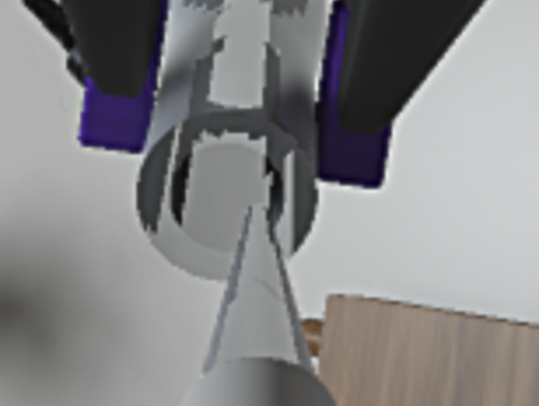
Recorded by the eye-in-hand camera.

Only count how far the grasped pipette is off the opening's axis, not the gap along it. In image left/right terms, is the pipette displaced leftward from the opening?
No
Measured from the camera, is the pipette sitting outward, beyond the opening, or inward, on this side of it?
Inward
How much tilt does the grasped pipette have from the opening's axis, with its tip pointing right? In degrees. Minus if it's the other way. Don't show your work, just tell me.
-1
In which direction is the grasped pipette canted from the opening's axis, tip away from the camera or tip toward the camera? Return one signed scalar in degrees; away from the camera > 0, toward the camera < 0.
-3
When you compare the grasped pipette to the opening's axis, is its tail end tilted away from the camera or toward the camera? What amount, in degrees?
Away, 3°
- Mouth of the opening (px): (226, 197)
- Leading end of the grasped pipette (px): (258, 213)
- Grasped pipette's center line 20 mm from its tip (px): (258, 319)
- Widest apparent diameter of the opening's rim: 116 px
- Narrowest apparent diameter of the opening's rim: 108 px
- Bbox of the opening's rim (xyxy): [169, 143, 284, 250]
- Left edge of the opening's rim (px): (169, 193)
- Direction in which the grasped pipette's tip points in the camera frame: [-0.03, -0.35, 0.94]
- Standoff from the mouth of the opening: 1.0 cm
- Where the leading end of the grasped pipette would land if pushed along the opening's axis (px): (261, 174)
